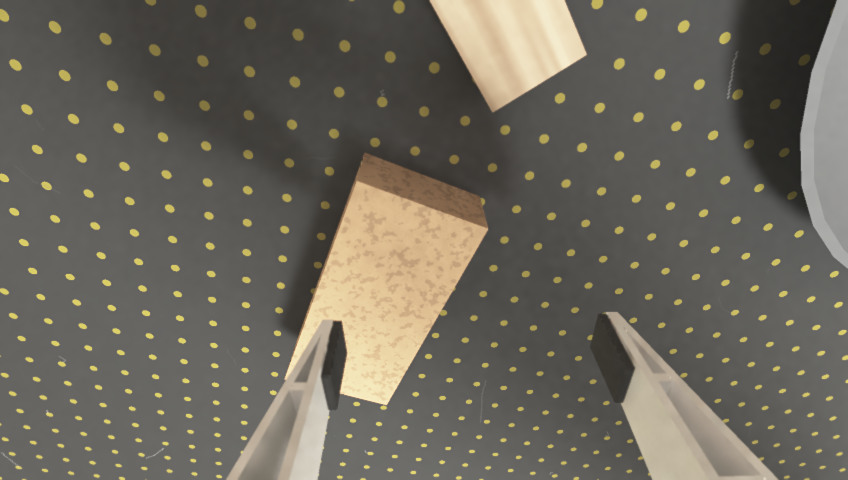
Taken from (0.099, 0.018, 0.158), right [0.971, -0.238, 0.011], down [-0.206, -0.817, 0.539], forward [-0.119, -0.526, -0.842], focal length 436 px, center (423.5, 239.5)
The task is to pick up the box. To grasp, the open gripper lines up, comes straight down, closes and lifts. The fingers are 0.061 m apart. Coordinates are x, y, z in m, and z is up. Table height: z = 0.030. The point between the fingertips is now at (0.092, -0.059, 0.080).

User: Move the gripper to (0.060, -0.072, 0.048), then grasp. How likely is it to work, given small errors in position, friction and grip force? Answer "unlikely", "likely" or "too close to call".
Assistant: too close to call
